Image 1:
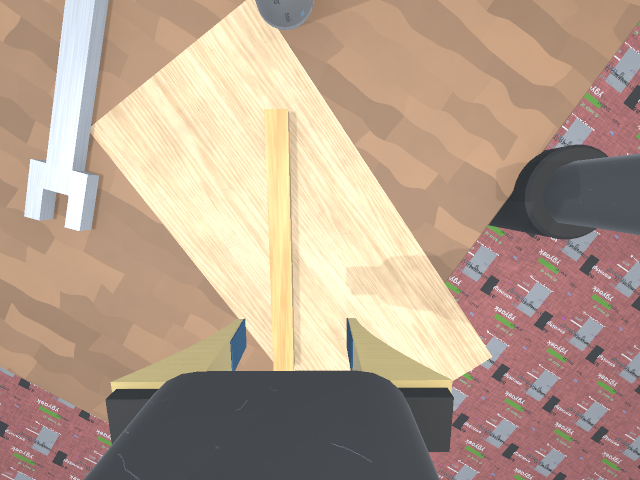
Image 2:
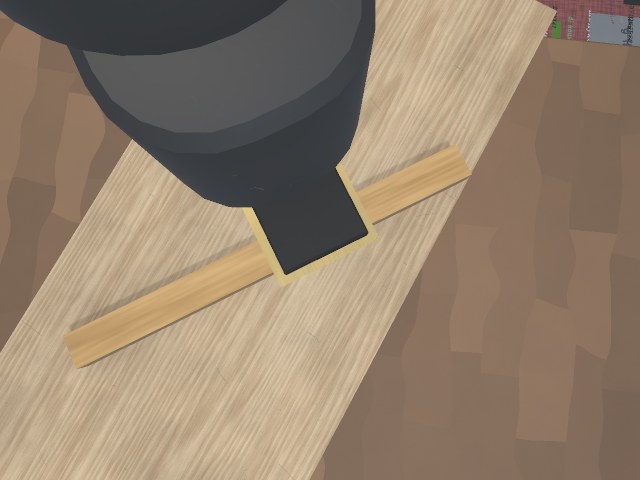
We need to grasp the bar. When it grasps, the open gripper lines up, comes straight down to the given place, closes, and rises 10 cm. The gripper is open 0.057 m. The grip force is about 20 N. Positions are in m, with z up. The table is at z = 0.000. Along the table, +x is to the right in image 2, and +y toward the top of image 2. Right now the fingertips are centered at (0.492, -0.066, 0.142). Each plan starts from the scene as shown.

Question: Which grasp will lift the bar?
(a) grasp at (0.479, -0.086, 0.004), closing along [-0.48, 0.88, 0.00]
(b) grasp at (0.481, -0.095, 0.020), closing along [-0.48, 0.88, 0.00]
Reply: (a)

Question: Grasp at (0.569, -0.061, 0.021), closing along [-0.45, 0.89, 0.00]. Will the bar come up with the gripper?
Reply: No

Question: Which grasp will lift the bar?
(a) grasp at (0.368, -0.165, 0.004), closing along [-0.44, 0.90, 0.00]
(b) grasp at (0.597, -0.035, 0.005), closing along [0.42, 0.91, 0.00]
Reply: (a)

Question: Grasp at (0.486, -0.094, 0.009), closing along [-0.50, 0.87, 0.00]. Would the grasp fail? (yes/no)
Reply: no

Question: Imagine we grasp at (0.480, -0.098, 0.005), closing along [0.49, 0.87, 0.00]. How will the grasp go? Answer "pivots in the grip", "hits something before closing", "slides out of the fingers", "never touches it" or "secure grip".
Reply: hits something before closing

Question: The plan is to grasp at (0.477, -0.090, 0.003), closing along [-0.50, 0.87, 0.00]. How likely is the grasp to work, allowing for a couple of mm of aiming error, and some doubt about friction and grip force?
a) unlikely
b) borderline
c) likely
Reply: c

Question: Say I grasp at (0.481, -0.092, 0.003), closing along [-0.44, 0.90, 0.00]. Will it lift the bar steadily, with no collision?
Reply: Yes.

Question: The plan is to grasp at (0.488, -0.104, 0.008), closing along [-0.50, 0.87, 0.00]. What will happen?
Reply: It's held firmly, and lifts cleanly.
